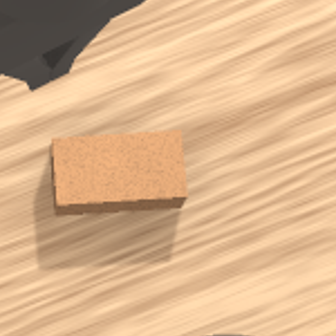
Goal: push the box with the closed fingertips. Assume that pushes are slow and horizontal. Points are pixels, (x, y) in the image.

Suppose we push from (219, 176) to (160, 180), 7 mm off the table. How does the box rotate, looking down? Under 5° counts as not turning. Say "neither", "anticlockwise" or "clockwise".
neither
